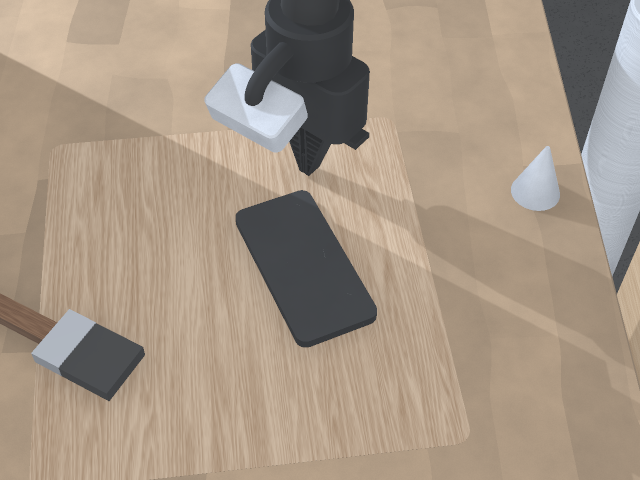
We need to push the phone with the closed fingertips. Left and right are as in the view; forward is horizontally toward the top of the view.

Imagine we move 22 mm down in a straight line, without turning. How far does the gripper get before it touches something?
About 6 mm
